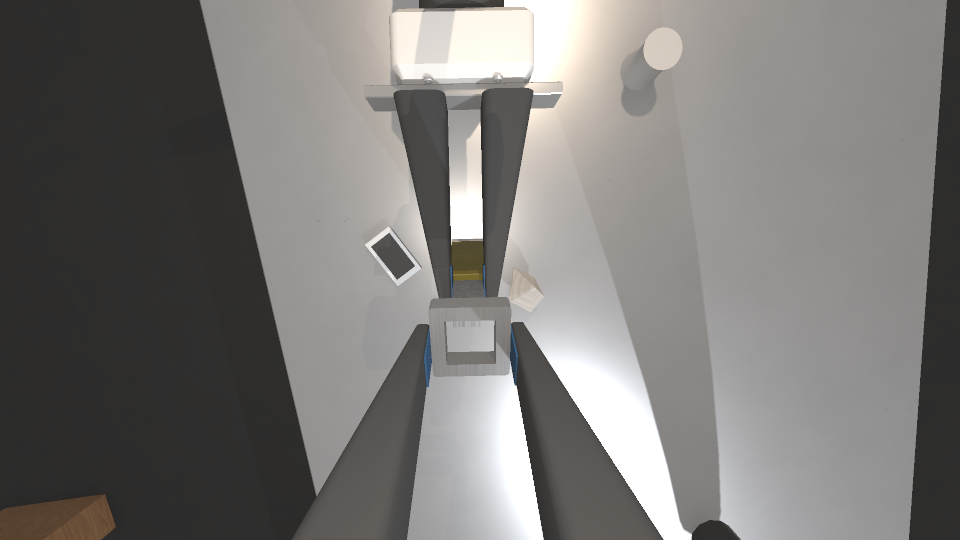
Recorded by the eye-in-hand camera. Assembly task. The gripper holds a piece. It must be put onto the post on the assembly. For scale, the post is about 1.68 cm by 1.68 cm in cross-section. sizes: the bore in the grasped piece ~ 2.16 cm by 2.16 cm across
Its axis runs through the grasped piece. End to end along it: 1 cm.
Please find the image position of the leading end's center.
x=470, y=331
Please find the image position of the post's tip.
x=468, y=312
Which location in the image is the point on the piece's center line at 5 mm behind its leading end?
x=470, y=337
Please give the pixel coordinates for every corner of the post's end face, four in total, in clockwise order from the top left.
x=451, y=298, x=484, y=297, x=484, y=326, x=453, y=327
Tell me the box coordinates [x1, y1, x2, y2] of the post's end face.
[451, 297, 484, 327]
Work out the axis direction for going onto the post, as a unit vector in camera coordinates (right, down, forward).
[-0.01, -0.37, 0.93]
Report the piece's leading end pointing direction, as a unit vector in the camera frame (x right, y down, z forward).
[-0.01, -0.37, 0.93]
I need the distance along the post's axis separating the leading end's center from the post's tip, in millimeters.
21.7
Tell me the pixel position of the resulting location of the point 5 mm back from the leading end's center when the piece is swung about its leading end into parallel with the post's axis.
x=470, y=337
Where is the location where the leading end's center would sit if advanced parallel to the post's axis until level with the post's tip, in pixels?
x=469, y=309
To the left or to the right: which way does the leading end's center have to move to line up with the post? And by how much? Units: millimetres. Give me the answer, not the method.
0.7 mm left
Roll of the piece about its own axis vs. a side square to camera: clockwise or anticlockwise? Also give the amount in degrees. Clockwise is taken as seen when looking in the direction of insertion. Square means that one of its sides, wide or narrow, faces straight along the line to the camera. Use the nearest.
0.1° anticlockwise
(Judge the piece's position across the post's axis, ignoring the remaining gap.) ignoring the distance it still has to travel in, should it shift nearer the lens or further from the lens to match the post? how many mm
further from the lens, 1.8 mm
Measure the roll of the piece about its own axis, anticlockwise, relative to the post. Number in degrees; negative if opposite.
0.0
